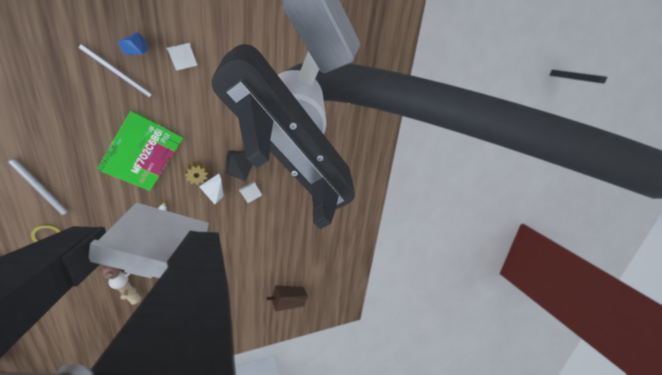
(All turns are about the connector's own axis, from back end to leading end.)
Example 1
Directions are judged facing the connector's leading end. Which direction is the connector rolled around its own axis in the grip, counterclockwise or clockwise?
counterclockwise

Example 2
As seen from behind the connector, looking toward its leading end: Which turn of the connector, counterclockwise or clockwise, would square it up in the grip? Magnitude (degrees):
counterclockwise, 19.1°

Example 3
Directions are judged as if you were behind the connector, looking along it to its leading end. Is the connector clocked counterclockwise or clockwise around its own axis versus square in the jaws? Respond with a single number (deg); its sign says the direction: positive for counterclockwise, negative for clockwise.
-19.1
